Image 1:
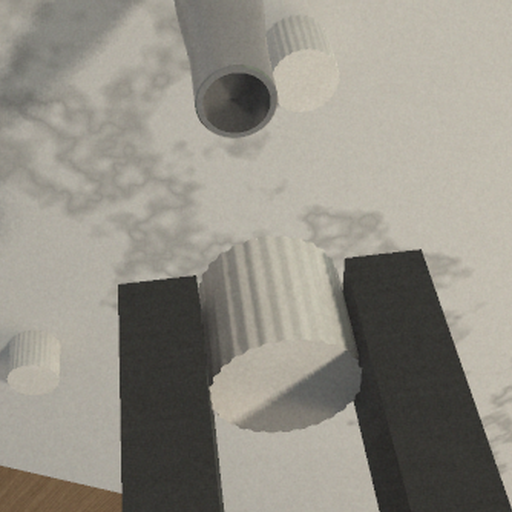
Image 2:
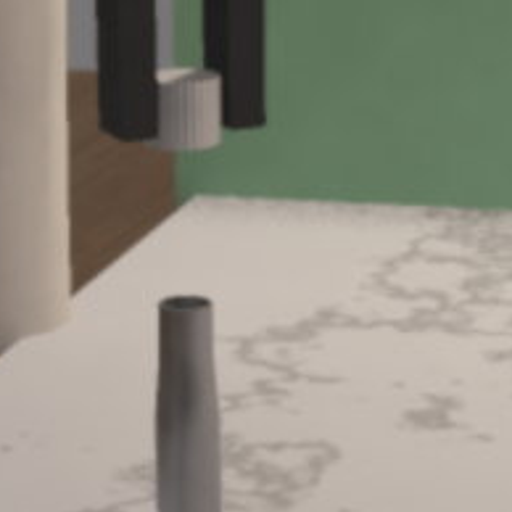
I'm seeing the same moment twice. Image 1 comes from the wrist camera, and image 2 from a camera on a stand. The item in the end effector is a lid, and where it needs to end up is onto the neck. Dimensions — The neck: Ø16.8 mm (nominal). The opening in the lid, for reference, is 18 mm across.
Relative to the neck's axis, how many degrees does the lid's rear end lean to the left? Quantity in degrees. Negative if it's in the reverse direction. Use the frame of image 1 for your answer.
0
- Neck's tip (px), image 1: (236, 103)
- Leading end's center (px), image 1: (268, 288)
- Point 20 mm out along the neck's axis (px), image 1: (247, 167)
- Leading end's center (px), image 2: (182, 142)
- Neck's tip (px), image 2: (185, 302)
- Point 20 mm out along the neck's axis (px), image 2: (184, 240)
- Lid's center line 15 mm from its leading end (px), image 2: (181, 93)
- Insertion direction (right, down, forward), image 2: [0.07, 0.96, 0.26]
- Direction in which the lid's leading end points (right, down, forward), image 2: [0.07, 0.96, 0.25]
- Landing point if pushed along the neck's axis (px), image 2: (185, 302)
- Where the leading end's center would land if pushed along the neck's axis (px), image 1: (236, 104)
